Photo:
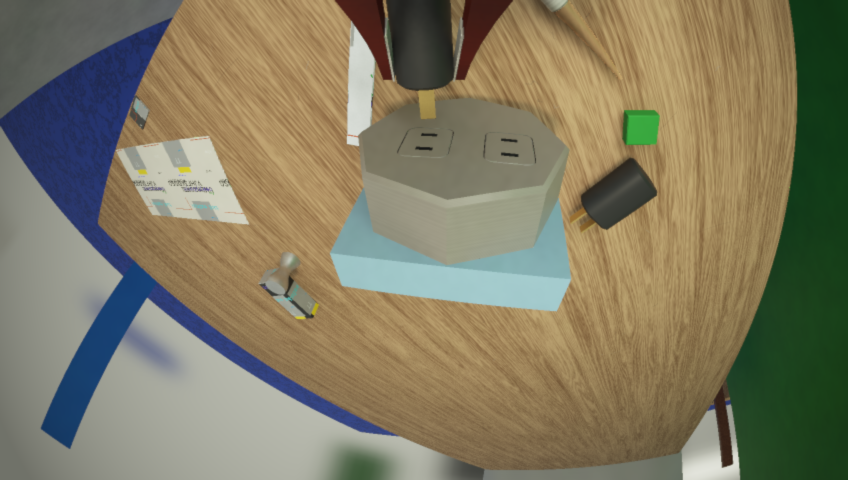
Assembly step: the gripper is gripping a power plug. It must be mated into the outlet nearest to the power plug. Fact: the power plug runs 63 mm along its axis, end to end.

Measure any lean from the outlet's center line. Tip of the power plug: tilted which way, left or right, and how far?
2° to the right
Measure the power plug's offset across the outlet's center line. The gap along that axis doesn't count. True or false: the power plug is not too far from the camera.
False
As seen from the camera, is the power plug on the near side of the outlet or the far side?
far
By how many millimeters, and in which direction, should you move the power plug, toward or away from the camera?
6.7 mm toward the camera
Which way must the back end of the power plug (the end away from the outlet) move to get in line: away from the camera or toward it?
Away from the camera
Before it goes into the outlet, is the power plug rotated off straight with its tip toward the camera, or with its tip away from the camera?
It's rotated with its tip away from the camera.
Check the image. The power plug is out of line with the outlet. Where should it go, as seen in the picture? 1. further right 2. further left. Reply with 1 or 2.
2
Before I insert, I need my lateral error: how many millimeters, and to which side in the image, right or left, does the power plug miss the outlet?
1.4 mm, right
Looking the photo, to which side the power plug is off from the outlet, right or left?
Right
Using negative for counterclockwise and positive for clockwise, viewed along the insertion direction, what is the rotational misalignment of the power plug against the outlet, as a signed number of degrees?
-10°
